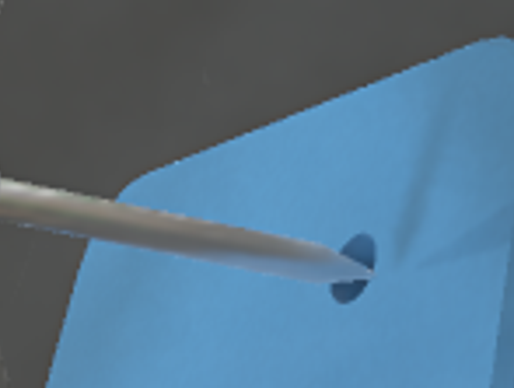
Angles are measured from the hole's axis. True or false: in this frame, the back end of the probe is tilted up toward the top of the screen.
False
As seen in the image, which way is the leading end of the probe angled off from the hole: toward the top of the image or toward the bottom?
top
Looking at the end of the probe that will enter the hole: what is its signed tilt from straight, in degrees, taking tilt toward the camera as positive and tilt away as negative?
5°
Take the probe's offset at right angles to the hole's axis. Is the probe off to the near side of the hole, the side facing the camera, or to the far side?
near
